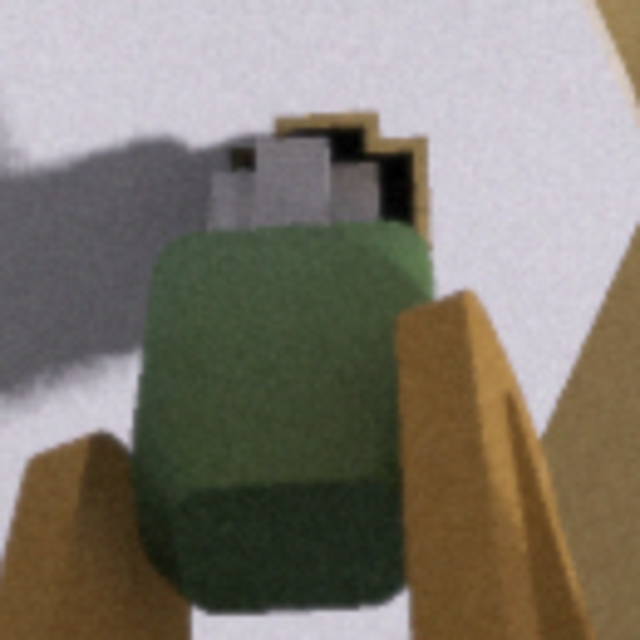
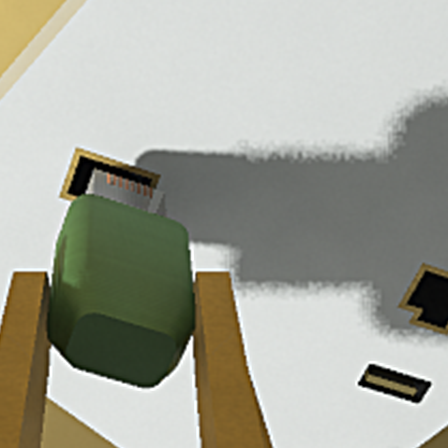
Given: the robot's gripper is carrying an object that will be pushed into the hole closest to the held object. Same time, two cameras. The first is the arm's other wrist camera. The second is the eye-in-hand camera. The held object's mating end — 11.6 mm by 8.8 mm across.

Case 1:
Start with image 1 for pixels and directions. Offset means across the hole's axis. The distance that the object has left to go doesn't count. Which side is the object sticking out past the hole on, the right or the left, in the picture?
left
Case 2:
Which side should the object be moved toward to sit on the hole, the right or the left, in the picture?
right
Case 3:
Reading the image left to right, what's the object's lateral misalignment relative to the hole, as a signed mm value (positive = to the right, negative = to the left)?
-2.4 mm
